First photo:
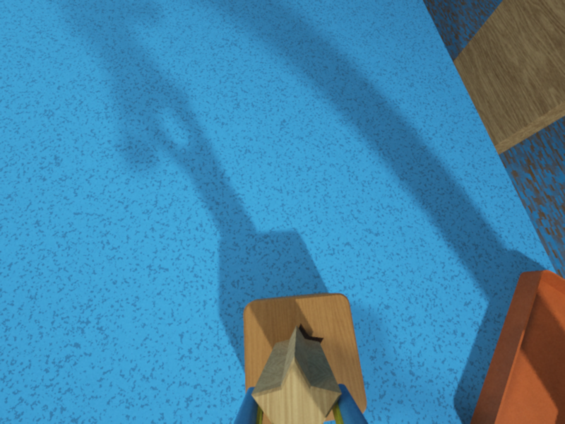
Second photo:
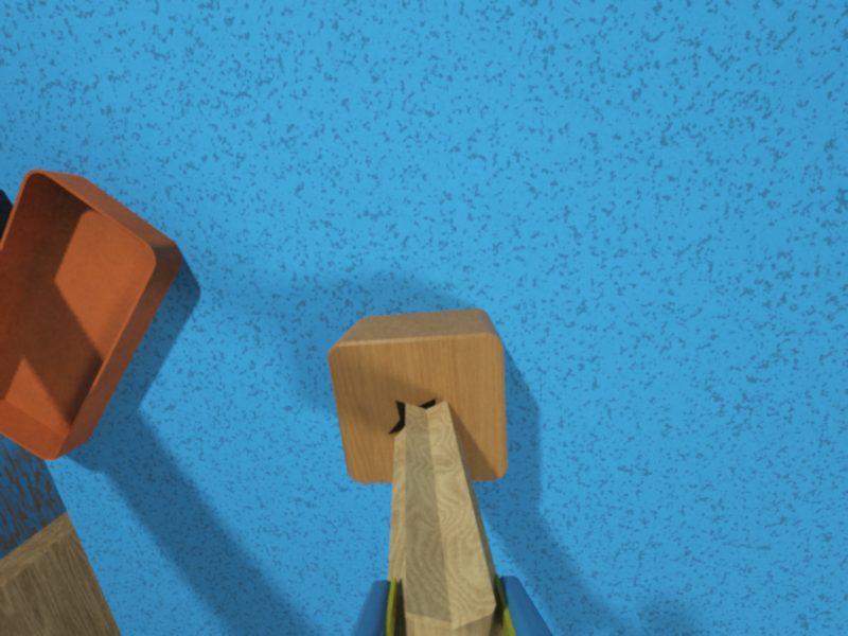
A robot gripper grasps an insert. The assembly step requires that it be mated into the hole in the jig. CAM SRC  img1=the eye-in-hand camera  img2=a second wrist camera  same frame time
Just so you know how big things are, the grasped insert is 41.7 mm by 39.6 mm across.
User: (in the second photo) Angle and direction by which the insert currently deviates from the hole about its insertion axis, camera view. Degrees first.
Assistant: 3° clockwise

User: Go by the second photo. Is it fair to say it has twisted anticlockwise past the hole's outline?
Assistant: No

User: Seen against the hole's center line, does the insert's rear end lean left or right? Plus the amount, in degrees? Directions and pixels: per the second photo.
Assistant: Right, 7°

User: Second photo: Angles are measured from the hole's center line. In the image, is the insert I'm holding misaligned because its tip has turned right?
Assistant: No

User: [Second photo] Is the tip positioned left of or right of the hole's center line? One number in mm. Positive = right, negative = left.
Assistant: 5.6

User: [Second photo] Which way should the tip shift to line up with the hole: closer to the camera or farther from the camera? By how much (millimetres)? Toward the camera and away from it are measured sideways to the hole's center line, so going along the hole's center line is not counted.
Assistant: Farther, 1.7 mm

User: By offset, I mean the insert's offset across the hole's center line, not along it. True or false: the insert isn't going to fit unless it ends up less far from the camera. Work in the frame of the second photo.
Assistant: False
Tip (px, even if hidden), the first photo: [297, 350]
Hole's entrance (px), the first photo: [303, 348]
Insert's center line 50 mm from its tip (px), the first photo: [297, 366]
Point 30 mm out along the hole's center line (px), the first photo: [308, 357]
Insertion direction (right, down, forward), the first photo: [-0.06, 0.34, 0.94]
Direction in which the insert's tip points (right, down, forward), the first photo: [0.07, 0.35, 0.94]
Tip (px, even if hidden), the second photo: [426, 425]
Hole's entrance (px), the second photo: [418, 424]
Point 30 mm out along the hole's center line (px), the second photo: [413, 453]
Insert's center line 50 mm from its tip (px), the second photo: [433, 483]
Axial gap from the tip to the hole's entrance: 2.7 mm
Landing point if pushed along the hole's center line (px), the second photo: [427, 423]
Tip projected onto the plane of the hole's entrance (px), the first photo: [297, 349]
